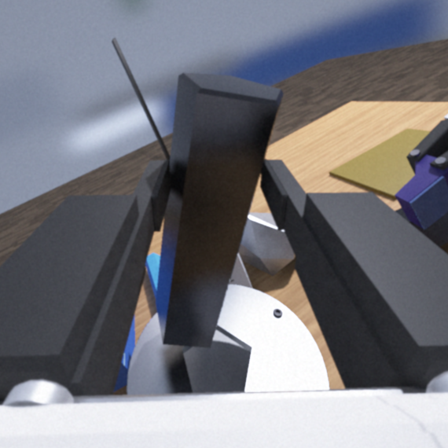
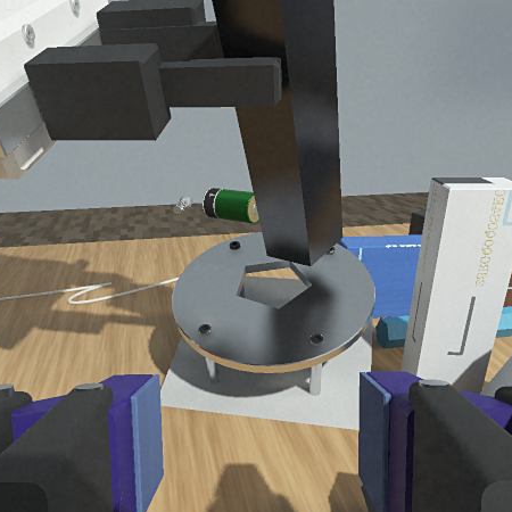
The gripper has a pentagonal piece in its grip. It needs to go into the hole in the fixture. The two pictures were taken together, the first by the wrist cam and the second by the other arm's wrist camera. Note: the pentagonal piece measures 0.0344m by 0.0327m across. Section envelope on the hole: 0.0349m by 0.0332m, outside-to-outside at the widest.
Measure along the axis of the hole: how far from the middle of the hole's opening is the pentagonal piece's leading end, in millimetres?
13.8 mm

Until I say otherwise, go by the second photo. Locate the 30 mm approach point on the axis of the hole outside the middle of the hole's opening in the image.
[269, 226]

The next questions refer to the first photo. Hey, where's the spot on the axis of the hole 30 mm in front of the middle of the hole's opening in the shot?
[218, 314]

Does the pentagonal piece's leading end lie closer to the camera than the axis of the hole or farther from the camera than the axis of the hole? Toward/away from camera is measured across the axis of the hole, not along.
farther

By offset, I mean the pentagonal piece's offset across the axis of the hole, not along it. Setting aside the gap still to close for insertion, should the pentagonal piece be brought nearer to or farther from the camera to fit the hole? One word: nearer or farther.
nearer

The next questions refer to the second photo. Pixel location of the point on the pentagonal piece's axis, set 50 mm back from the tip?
[289, 142]

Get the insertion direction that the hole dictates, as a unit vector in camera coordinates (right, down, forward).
[0.09, 0.68, 0.72]

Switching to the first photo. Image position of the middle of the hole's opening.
[217, 359]

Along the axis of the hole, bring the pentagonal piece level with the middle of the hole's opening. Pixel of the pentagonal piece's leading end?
[189, 335]

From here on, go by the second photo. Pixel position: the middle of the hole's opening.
[272, 282]

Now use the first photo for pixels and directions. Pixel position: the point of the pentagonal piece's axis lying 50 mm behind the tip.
[203, 240]

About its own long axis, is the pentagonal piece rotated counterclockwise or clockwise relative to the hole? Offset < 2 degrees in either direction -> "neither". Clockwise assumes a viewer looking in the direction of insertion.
neither

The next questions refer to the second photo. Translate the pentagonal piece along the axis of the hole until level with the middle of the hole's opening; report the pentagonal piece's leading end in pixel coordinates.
[302, 264]

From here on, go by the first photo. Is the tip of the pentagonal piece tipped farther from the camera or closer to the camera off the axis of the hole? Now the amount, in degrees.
farther, 5 degrees

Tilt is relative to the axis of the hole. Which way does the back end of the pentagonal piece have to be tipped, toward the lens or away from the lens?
Away from the lens

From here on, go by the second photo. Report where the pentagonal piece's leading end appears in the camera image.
[302, 240]

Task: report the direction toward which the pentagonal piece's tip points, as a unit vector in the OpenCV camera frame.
[0.20, 0.56, 0.80]

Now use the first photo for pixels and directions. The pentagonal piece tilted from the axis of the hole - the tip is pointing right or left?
left

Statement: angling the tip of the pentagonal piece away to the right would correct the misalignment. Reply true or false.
true

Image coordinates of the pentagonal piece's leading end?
[188, 316]
